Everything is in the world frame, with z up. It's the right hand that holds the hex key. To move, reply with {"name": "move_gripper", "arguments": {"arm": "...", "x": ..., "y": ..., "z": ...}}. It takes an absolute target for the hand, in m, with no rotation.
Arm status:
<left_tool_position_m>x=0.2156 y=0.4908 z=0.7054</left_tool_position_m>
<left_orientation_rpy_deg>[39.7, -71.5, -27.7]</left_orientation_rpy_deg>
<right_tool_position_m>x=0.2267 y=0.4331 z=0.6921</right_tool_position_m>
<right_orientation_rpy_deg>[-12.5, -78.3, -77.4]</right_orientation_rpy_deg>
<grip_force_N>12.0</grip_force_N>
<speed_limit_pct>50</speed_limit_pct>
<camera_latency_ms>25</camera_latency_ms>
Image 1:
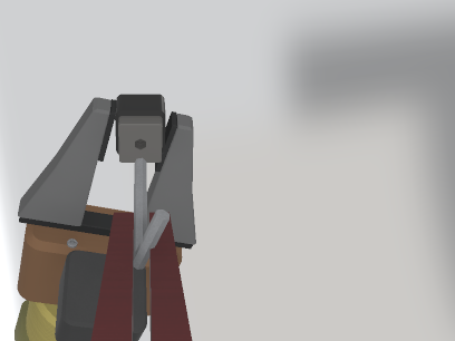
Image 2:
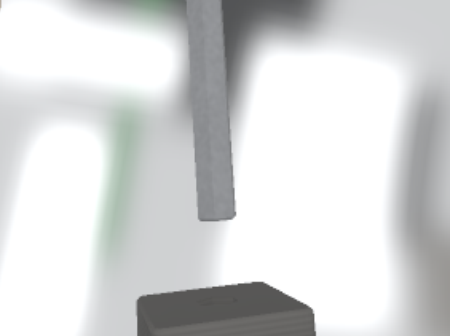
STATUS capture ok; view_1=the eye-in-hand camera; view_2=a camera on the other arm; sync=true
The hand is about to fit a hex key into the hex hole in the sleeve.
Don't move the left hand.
{"name": "move_gripper", "arguments": {"arm": "left", "x": 0.2156, "y": 0.4908, "z": 0.7054}}
